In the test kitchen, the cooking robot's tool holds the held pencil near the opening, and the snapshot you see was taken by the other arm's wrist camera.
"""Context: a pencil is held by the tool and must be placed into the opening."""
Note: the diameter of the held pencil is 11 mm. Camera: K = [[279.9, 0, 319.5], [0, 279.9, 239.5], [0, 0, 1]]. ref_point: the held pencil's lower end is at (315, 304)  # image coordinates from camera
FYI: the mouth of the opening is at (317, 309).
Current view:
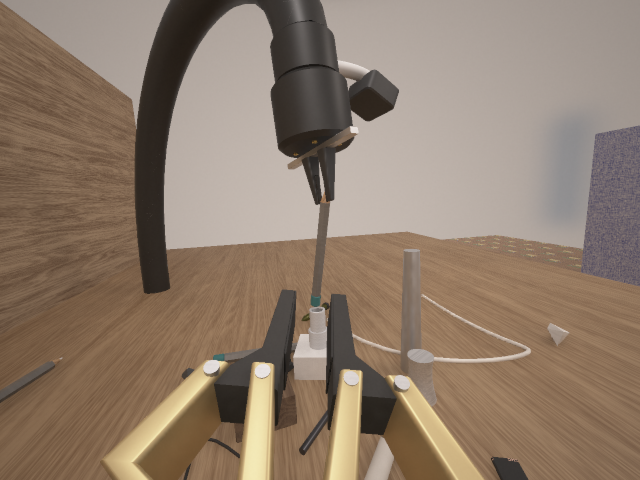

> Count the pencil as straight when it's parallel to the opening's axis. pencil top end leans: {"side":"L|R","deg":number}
{"side":"R","deg":7}
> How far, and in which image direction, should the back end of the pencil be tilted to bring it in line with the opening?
7° to the left
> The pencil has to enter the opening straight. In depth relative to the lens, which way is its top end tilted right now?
Toward the lens
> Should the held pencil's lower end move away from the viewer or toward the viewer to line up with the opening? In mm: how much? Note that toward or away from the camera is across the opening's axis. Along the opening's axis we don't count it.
Unclear from this view: probably between 4.0 mm toward and 7.0 mm away. I'd look again from closer, or from another side.
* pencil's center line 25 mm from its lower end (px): (317, 284)
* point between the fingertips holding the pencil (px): (324, 202)
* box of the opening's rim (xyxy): [311, 307, 322, 311]
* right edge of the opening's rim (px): (322, 309)
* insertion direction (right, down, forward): [0.04, 0.99, 0.16]
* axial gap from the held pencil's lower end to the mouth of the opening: 5.5 mm
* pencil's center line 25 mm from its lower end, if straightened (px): (314, 282)
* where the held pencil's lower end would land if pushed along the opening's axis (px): (315, 309)
